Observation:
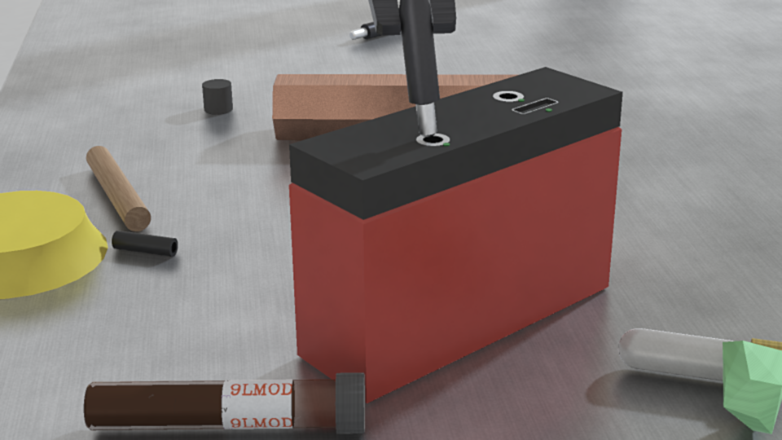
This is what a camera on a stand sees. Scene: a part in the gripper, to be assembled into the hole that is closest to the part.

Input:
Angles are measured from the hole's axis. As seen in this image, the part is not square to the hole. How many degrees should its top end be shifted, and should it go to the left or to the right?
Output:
6 degrees, to the right
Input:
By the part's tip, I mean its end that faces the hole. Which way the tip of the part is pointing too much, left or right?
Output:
It points too much to the right.
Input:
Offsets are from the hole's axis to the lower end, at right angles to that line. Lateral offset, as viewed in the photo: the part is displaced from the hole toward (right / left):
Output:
Left
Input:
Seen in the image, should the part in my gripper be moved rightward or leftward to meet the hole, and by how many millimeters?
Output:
Rightward, 1 mm
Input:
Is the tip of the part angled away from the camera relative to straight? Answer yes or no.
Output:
no
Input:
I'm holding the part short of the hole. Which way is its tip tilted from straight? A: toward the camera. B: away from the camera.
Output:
A
